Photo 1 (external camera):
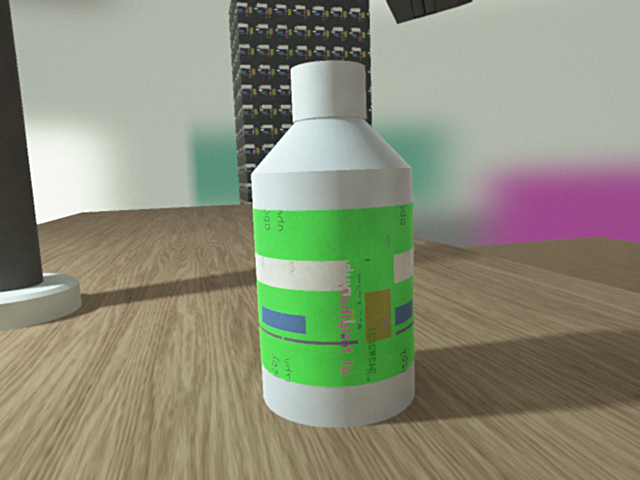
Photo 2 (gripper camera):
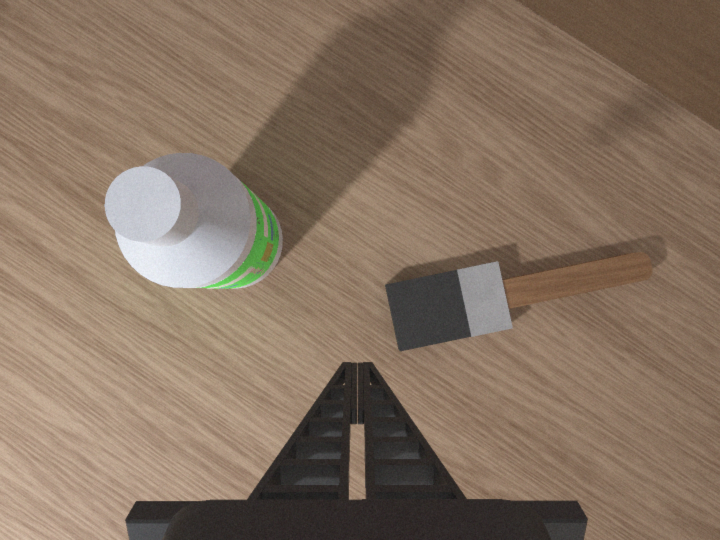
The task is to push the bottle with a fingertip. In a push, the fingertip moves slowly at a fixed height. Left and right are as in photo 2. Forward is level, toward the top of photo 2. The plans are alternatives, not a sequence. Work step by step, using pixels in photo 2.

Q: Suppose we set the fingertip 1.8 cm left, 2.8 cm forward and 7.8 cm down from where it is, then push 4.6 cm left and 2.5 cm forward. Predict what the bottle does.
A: Center of mass: (208, 230)
Path: (326, 294) to (244, 249)
The push is 3.7 cm up, and the edge of the base is 3.1 cm past the center of mass.
Tipping takes table friction over about 0.8, and most tables have less.
Answer: It slides along, and stays upright.

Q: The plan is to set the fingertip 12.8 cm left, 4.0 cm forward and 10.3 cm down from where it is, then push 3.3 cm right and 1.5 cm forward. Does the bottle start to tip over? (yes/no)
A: Center of mass: (208, 230)
Path: (151, 275) to (205, 251)
The push is 1.1 cm up, and the edge of the base is 3.1 cm past the center of mass.
Tipping takes table friction over about 2.8, and most tables have less.
Answer: no

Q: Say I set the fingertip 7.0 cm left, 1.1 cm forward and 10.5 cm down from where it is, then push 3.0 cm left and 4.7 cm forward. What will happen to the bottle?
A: Center of mass: (208, 230)
Path: (244, 321) to (197, 246)
The push is 1.0 cm up, and the edge of the base is 3.1 cm past the center of mass.
Tipping takes table friction over about 3.1, and most tables have less.
Answer: It slides along, and stays upright.

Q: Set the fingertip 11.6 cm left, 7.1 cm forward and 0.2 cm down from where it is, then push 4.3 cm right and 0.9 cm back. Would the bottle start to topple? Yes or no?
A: Center of mass: (208, 230)
Path: (67, 190) to (174, 212)
The push is 11.3 cm up, and the edge of the base is 3.1 cm past the center of mass.
Tipping takes table friction over about 0.3, and most tables have more.
Answer: Yes

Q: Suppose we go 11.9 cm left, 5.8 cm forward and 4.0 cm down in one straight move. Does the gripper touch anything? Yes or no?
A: Path of the gripper's tip: (357, 368) to (111, 233)
Height above the table: 11.5 cm to 7.5 cm
After 8.0 cm, a finger hits the bottle at (188, 277).
Answer: Yes

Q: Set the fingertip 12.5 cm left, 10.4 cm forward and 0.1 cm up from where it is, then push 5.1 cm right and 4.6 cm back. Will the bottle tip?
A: Center of mass: (208, 230)
Path: (41, 104) to (169, 219)
The push is 11.6 cm up, and the edge of the base is 3.1 cm past the center of mass.
Tipping takes table friction over about 0.3, and most tables have more.
Answer: Yes

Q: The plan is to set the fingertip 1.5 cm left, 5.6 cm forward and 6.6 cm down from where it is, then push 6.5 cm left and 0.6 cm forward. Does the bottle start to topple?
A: Center of mass: (208, 230)
Path: (329, 243) to (207, 232)
The push is 4.9 cm up, and the edge of the base is 3.1 cm past the center of mass.
Tipping takes table friction over about 0.6, and most tables have less.
Answer: No.

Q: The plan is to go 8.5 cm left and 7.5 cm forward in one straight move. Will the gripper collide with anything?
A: Path of the gripper's tip: (357, 368) to (142, 179)
Height above the table: 11.5 cm to 11.5 cm
After 8.0 cm, a finger hits the bottle at (169, 231).
Answer: Yes
